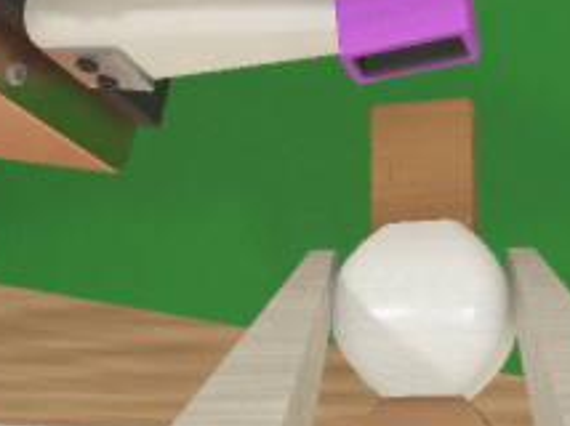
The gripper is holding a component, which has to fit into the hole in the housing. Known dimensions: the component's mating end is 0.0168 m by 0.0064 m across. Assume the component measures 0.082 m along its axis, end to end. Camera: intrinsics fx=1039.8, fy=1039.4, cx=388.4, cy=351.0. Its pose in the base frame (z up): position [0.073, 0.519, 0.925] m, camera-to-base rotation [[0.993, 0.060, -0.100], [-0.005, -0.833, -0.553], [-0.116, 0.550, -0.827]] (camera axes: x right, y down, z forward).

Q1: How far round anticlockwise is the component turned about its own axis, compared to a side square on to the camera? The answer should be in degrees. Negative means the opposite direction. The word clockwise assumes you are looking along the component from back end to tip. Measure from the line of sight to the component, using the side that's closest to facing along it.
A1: +10.2
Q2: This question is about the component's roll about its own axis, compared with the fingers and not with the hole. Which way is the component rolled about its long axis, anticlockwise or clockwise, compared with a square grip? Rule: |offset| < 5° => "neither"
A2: anticlockwise
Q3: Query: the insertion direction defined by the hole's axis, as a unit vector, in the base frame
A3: [-0.17, 0.71, -0.68]
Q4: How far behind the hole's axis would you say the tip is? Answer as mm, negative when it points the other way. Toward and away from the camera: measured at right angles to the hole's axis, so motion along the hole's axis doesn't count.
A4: +5
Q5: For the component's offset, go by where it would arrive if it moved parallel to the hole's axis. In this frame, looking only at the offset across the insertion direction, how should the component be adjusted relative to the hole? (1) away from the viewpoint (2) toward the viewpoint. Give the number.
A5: 2
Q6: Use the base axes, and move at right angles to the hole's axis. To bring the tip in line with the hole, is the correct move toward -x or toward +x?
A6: -x
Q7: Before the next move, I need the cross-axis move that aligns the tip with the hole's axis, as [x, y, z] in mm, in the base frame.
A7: [-1.1, 3.4, 3.9]
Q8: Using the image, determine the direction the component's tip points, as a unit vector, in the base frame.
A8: [-0.08, 0.73, -0.68]
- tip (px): (423, 108)
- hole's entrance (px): (410, 57)
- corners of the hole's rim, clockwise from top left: (355, 59), (458, 37), (465, 55), (366, 76)
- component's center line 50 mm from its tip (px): (426, 405)
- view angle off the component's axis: 67.2°
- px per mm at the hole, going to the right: 6.1
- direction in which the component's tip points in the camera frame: [0.00, -0.99, 0.17]
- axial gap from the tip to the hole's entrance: 7 mm
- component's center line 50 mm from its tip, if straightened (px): (456, 403)
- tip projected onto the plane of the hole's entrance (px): (419, 70)
